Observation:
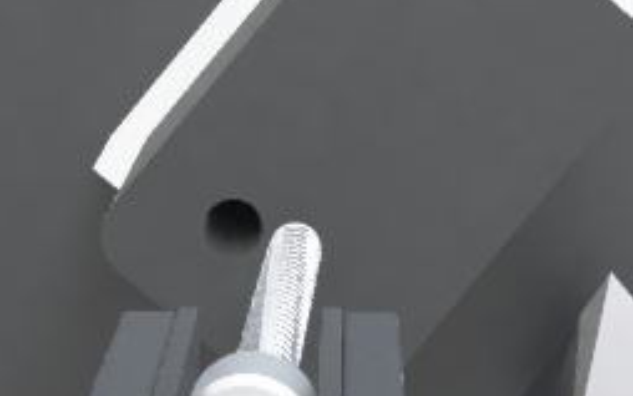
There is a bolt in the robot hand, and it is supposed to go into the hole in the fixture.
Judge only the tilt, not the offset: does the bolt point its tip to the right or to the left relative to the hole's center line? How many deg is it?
Right, 3°

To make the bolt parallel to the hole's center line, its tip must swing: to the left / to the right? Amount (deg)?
Left, 3°

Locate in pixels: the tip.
(295, 247)

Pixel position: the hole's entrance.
(233, 228)

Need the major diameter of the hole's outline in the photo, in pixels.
59 px

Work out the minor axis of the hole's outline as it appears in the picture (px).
58 px

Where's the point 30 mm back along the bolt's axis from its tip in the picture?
(264, 373)

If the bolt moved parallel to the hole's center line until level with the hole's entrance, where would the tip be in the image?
(297, 231)

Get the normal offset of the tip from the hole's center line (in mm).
7.5 mm
